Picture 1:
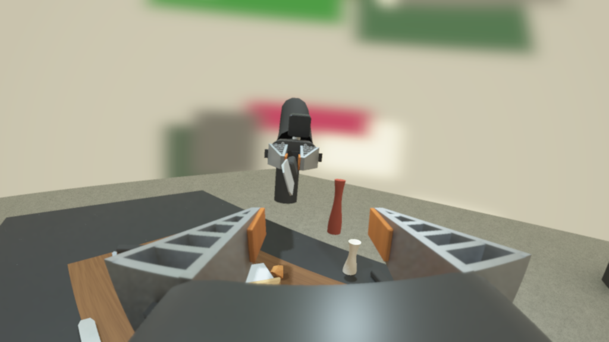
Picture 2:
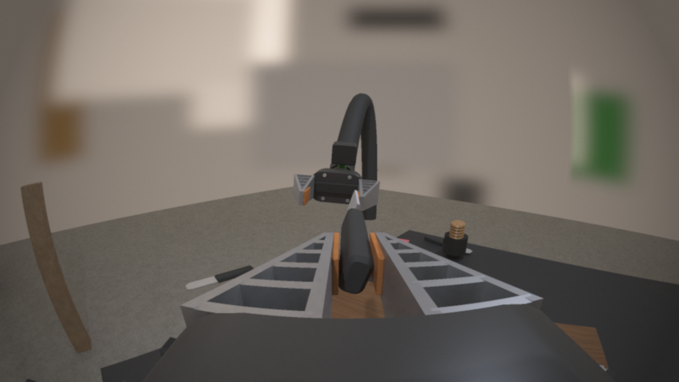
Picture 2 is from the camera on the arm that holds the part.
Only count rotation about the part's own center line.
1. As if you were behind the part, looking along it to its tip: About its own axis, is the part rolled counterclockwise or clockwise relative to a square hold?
clockwise

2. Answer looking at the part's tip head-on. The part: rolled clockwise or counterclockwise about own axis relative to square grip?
counterclockwise

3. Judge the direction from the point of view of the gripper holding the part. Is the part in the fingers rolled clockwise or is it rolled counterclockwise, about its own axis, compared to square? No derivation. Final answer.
clockwise
